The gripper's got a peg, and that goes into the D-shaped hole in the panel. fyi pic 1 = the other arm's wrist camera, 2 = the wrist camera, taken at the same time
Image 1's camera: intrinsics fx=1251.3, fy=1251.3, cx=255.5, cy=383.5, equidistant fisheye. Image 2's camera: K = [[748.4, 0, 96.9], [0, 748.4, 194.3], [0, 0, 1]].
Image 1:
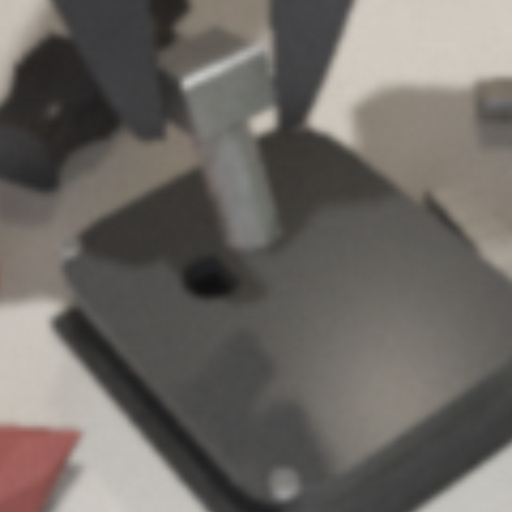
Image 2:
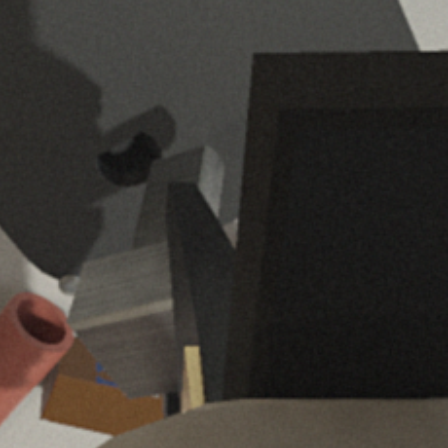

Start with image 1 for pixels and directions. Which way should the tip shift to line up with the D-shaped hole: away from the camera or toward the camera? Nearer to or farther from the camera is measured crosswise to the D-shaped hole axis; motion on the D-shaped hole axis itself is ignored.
away

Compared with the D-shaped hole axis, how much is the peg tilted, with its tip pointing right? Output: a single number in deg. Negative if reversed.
8

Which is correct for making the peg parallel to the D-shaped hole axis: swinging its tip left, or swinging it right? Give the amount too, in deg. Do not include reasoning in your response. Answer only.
left, 8°

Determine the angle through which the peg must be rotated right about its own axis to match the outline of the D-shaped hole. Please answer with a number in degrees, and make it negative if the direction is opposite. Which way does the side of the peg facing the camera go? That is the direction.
3

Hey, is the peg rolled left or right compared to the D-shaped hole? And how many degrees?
left, 3°

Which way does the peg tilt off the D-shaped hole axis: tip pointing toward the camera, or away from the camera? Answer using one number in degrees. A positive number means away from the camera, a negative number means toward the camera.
-12

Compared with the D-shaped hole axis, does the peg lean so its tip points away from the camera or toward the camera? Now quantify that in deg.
toward, 12°

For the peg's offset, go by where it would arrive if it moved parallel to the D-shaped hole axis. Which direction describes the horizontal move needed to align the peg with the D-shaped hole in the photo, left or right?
Left

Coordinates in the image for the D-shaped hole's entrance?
(212, 276)

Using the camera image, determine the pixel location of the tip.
(254, 234)

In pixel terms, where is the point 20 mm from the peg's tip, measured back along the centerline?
(231, 157)

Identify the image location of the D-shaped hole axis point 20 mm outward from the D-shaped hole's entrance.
(203, 215)

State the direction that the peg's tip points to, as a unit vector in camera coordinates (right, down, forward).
[0.24, 0.74, 0.63]

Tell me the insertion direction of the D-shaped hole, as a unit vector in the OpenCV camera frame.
[0.07, 0.62, 0.78]

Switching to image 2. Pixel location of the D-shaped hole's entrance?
(128, 159)

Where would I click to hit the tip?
(187, 165)

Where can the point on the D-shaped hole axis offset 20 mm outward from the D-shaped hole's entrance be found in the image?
(132, 208)

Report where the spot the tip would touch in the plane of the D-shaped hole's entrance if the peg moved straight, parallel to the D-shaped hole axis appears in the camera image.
(176, 114)

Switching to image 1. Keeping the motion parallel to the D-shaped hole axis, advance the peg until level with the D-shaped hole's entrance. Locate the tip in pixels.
(261, 302)

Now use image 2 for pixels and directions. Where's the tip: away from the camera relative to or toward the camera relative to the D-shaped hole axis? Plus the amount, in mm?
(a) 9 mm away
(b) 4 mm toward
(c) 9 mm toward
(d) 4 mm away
c

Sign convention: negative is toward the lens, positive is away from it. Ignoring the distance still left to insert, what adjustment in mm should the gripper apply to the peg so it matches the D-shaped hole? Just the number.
9
